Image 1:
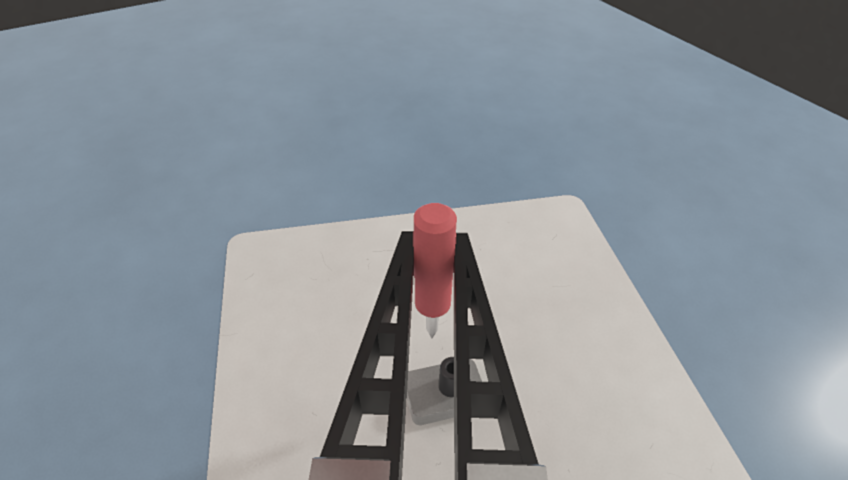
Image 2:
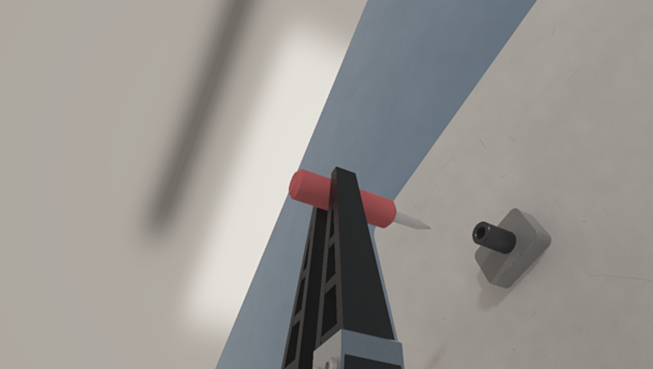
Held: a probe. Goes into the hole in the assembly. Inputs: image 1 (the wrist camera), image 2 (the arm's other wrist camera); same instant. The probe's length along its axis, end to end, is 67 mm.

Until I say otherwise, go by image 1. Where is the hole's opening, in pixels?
(452, 367)
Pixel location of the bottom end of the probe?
(431, 337)
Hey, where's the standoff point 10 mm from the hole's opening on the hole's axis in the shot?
(454, 354)
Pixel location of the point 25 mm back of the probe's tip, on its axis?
(432, 298)
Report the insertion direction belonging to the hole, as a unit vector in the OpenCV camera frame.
[-0.02, 0.69, 0.72]
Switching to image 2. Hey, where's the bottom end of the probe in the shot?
(430, 228)
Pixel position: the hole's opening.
(480, 232)
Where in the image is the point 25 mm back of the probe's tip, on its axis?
(382, 212)
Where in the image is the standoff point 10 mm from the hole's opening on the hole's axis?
(462, 225)
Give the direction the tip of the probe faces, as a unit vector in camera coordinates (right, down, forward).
[0.91, 0.31, 0.29]
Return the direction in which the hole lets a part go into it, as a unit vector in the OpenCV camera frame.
[0.90, 0.33, 0.29]
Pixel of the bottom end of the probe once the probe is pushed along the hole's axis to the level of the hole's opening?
(465, 241)
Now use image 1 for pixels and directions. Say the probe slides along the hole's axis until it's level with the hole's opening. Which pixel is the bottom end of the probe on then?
(430, 364)
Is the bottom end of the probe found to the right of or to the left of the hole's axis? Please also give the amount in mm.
9 mm left
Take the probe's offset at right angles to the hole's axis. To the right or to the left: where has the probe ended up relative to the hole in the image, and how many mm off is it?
To the left, 9 mm
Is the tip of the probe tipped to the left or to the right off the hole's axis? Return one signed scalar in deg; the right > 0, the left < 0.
1.1
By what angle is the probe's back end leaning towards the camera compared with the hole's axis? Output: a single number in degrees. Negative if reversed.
0.7
